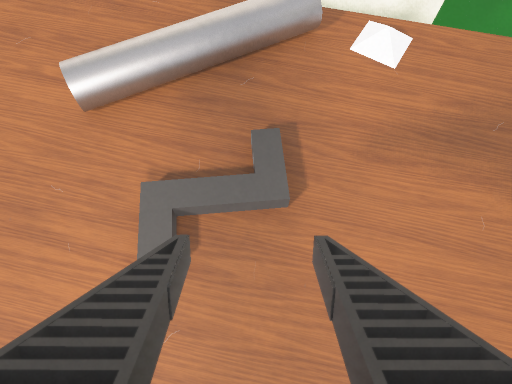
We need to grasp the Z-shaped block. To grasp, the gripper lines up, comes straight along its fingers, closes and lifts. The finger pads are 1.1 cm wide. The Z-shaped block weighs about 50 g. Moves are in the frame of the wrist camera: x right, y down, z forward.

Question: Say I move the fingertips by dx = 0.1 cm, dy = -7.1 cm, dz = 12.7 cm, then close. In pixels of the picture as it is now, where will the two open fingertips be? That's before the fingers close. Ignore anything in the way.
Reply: (223, 124) and (286, 124)

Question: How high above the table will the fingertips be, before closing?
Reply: 2.1 cm

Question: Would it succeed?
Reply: No
